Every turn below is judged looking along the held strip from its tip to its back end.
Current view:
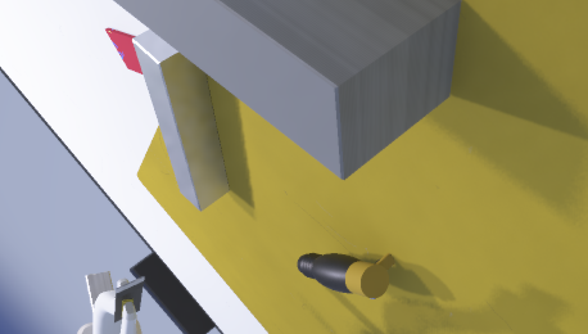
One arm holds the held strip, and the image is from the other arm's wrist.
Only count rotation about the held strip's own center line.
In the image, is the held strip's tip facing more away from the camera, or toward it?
toward
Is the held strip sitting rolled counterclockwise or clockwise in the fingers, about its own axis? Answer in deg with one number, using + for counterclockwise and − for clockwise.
16
